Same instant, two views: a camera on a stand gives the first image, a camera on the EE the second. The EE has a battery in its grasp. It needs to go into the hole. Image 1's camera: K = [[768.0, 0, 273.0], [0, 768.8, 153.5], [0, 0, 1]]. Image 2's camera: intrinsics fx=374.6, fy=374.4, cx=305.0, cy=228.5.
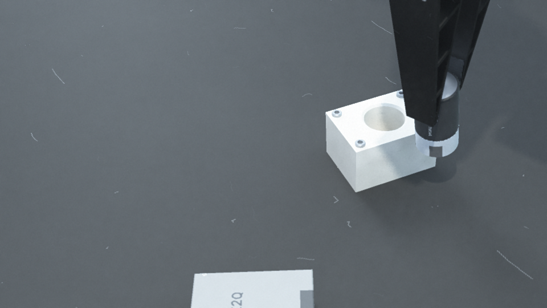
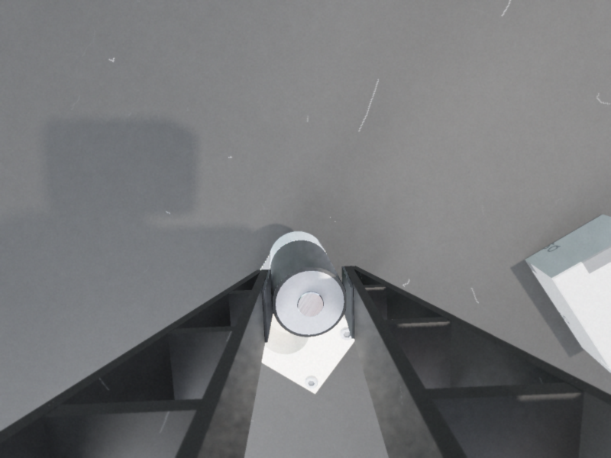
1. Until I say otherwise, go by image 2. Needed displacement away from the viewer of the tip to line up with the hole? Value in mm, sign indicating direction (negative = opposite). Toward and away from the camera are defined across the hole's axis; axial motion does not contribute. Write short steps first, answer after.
Image 2: tip at (297, 258), hole at (283, 332)
Image 1: tip at (436, 141), hole at (384, 116)
Let g be the gap along the axis, d the offset away from image 2's camera, and s the offset to the right in image 2
s ≈ -4.4 mm
In image 2 it looks -34.1 mm out along the axis: 0.52 g + 0.86 d + 0.02 s = -34.1
In image 1 it looks -13.8 mm out along the axis: 0.79 g + 0.44 d - 0.43 s = -13.8
Solving: g = 3.3 mm, d = -41.5 mm
Answer: 41.5

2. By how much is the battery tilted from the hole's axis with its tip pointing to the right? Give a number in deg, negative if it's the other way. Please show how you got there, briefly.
Tip at (297, 258)
50 mm back along its center line: (310, 303)
If it were straight, that would be at (280, 305)
The difference has a component of 27.8 px to the right
At about 2.94 px/mm, that's 27.8 / 2.94 = 9.5 mm
Its back end leans asin(9.5 / 50) = 11° that way, so its tip points to the left
Answer: -11

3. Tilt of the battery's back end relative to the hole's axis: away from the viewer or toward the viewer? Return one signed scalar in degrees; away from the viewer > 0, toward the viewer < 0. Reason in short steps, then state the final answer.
Tip at (297, 258)
50 mm back along its center line: (310, 303)
If it were straight, that would be at (280, 305)
The difference has a component of 9.8 px toward the viewer
At about 2.67 px/mm, that's 9.8 / 2.67 = 3.7 mm
Its back end leans asin(3.7 / 50) = 4° that way, so its tip points away from the viewer
Answer: -4
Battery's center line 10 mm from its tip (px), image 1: (436, 130)
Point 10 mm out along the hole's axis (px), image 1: (384, 104)
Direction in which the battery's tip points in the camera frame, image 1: [0.17, 0.63, 0.76]
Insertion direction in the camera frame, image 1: [0.06, 0.76, 0.65]
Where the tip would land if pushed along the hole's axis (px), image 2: (298, 255)
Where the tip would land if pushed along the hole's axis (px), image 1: (436, 145)
